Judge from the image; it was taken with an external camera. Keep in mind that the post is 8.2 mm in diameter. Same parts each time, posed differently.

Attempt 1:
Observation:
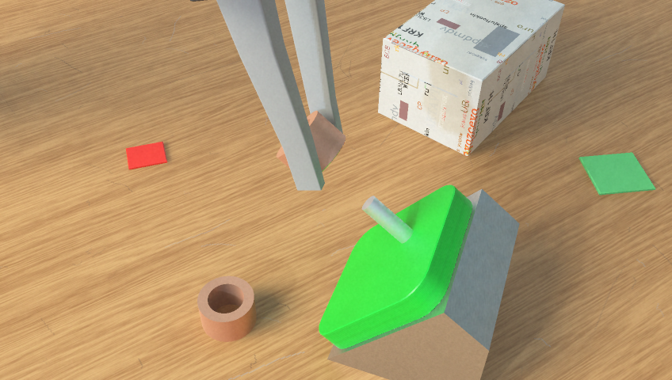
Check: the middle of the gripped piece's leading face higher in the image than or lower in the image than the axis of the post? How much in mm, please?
2.2 mm higher
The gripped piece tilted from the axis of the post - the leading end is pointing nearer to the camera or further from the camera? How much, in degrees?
0.4° nearer
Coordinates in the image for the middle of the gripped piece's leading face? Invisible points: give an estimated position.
[325, 159]
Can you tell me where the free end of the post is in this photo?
[368, 202]

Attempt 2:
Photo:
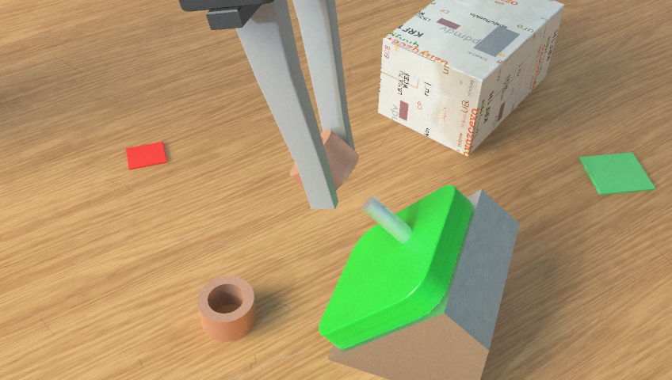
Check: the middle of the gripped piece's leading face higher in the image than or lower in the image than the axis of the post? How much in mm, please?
0.0 mm
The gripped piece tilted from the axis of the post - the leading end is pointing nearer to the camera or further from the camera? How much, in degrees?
0.0°
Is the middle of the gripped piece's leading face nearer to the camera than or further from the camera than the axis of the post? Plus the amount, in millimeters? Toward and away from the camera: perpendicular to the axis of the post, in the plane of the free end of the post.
0.0 mm
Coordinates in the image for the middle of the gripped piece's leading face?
[338, 177]
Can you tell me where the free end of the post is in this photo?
[368, 202]

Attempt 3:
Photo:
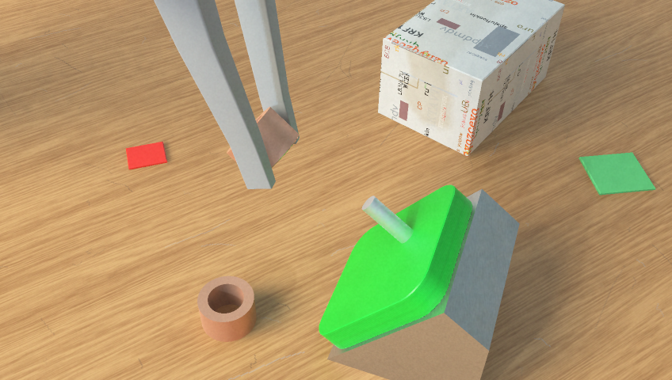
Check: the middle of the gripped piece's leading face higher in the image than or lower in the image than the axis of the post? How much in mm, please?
10.7 mm lower
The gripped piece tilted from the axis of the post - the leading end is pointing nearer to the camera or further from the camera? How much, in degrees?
2.9° nearer
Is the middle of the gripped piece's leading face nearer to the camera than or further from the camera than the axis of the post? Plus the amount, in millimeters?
5.1 mm nearer
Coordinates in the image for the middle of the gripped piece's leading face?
[277, 157]
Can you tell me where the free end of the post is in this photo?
[368, 202]

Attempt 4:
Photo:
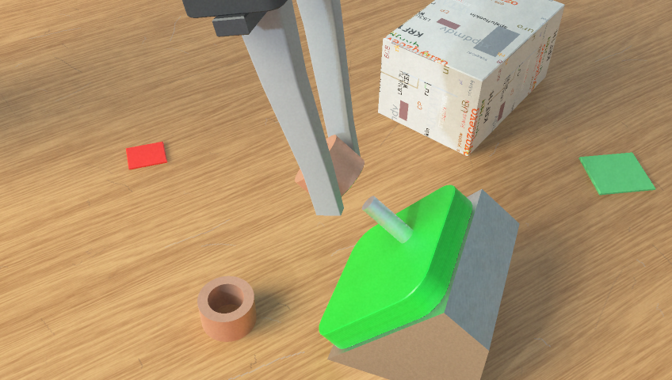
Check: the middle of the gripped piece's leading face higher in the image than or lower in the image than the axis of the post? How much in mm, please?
0.5 mm lower
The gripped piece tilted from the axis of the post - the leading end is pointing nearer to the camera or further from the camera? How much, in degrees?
0.0°
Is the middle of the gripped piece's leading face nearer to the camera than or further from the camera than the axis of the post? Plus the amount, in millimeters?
3.4 mm nearer
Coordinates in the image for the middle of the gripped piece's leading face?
[343, 183]
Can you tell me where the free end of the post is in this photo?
[368, 202]

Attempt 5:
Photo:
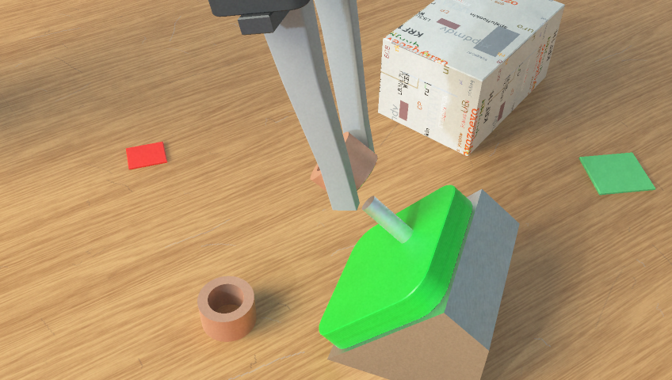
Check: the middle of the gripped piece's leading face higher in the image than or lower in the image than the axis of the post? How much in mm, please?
5.4 mm higher
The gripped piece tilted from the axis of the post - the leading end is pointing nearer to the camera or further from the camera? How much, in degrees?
2.1° nearer
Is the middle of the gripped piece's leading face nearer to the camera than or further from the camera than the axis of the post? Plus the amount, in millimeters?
2.0 mm further
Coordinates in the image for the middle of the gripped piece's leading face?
[358, 178]
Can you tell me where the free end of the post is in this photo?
[368, 202]

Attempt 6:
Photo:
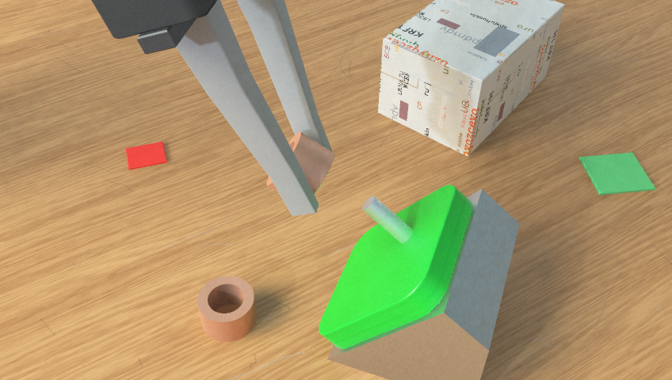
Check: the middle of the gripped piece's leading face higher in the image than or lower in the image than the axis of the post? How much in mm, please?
6.9 mm lower
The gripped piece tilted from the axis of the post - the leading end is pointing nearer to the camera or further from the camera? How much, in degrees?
0.8° nearer
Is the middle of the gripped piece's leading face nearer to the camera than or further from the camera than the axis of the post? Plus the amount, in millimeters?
7.0 mm nearer
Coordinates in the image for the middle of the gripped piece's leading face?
[316, 179]
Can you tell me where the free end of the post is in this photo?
[368, 202]

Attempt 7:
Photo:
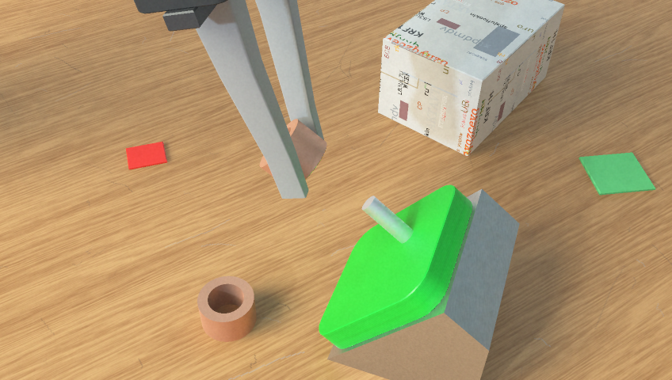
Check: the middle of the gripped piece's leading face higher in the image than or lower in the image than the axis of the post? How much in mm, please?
5.0 mm lower
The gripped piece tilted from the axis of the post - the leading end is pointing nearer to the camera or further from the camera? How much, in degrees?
2.3° further
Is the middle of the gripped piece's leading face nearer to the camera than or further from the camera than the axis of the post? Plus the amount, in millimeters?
7.2 mm further
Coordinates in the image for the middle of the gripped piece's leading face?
[307, 165]
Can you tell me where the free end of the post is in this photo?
[368, 202]
